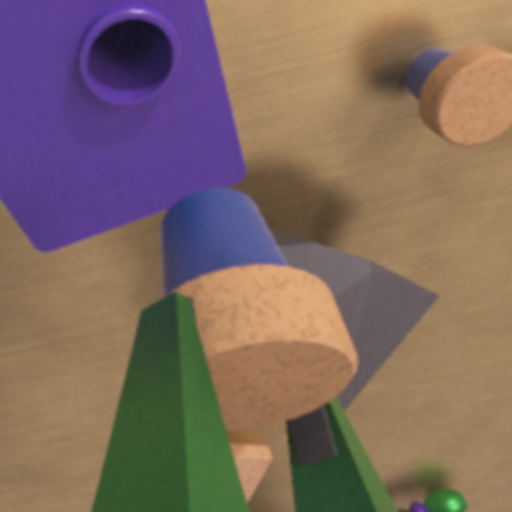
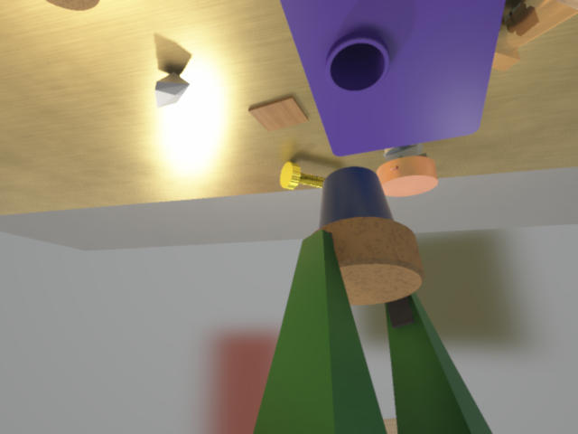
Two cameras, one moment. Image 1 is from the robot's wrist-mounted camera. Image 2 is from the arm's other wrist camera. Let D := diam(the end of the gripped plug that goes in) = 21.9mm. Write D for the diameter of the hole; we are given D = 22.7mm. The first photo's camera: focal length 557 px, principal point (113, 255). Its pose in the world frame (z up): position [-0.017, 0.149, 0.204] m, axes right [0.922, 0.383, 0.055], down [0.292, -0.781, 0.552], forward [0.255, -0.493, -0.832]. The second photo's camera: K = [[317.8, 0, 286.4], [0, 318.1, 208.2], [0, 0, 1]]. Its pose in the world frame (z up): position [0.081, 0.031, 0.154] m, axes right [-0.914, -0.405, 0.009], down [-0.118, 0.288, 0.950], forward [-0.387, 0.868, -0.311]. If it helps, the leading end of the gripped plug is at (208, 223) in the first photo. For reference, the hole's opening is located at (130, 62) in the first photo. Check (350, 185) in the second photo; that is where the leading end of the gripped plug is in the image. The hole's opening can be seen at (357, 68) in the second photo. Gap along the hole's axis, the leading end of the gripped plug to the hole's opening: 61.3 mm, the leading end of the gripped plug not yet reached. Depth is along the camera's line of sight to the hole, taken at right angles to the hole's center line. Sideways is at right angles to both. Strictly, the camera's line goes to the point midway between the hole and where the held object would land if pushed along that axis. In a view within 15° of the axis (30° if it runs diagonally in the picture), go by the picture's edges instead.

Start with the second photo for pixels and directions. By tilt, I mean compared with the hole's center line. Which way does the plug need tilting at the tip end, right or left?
Right

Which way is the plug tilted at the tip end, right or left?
Left
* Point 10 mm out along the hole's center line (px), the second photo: (358, 84)

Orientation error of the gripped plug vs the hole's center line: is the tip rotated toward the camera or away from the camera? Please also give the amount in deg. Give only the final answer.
Away, 3.2°
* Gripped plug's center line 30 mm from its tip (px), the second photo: (361, 273)
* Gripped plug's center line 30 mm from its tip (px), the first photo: (247, 368)
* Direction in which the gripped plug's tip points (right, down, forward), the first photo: [-0.09, -0.77, 0.64]
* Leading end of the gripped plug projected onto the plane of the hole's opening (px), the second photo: (346, 65)

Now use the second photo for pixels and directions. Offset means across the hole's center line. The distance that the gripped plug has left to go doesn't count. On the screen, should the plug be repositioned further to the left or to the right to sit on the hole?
It should be repositioned further to the right.
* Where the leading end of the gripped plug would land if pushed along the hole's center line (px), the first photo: (148, 65)

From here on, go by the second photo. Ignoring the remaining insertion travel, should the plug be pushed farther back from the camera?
Yes.

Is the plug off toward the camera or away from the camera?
toward the camera
